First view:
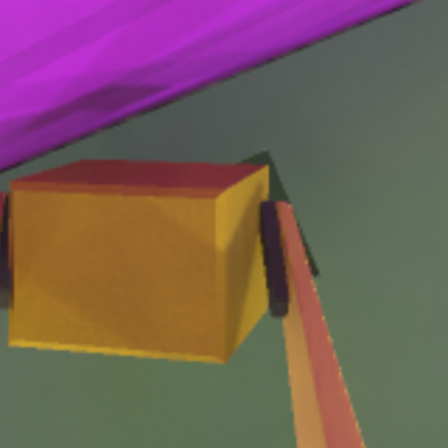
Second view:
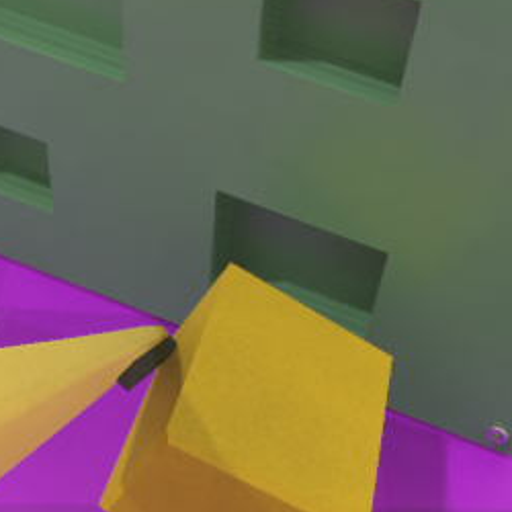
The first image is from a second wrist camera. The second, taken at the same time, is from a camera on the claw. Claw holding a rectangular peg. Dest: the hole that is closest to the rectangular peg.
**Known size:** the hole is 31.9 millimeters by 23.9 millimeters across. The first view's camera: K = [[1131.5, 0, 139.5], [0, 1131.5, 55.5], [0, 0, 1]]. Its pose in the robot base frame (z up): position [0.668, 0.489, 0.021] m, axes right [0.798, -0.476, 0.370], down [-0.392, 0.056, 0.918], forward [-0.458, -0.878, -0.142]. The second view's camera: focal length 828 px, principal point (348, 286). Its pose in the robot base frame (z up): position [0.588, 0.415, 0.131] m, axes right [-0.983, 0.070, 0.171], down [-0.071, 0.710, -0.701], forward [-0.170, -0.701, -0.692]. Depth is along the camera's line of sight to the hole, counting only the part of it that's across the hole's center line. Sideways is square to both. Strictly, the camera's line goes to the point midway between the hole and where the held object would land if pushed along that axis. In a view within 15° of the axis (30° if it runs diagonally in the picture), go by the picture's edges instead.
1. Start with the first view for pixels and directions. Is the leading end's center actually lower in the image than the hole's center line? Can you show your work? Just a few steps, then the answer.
Leading end at (176, 231), hole at (210, 244)
Gap along the axis ≈ 13.2 mm
Pushed straight in, it lands at (182, 227)
Its miss has a component of 16.9 px up in the image
Scale that way ≈ 5.65 px/mm
Offset = 16.9 / 5.65 = 3.0 mm
Answer: no
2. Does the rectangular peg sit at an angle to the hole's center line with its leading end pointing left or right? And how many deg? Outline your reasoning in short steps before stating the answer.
Leading end at (176, 231)
30 mm back along its center line: (124, 263)
If it were straight, that would be at (158, 240)
The difference has a component of 34.7 px left
At about 6.99 px/mm, that's 34.7 / 6.99 = 5.0 mm
Its tail end leans asin(5.0 / 30) = 10° that way, so its leading end points right
Answer: 10 deg right
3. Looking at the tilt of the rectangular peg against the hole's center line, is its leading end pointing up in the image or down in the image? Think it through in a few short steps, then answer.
Leading end at (176, 231)
30 mm back along its center line: (124, 263)
If it were straight, that would be at (158, 240)
The difference has a component of 23.3 px down in the image
At about 7.13 px/mm, that's 23.3 / 7.13 = 3.3 mm
Its tail end leans asin(3.3 / 30) = 6° that way, so its leading end points up in the image
Answer: up
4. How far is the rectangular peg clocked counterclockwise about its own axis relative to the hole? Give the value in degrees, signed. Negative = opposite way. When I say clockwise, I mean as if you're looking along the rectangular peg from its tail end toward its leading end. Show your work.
Across its leading end, its midline runs from (175, 293) to (176, 168)
Matched to the hole, that would run from (200, 290) to (152, 172)
So it's rolled about 23° clockwise
Answer: -23
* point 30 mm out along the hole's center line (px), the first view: (200, 256)
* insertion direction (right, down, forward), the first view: [0.12, 0.11, 0.99]
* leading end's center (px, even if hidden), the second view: (279, 344)
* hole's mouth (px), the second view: (292, 271)
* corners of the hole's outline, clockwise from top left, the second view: (215, 189), (388, 253), (362, 346), (208, 286)
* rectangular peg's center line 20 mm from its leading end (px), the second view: (253, 435)
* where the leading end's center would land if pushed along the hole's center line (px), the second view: (307, 296)
